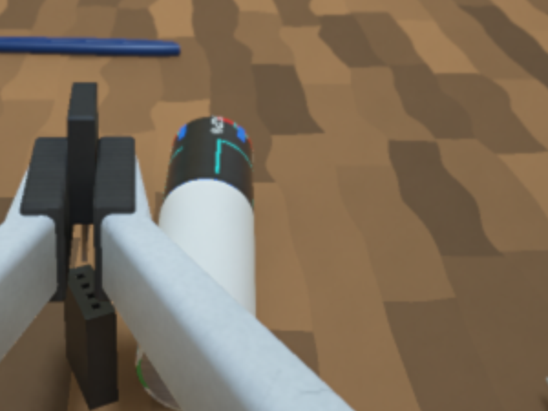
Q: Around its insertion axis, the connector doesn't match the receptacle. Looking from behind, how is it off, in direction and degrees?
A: Clockwise by 21°

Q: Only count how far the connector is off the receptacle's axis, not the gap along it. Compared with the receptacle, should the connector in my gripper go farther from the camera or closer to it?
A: It should go farther from the camera.
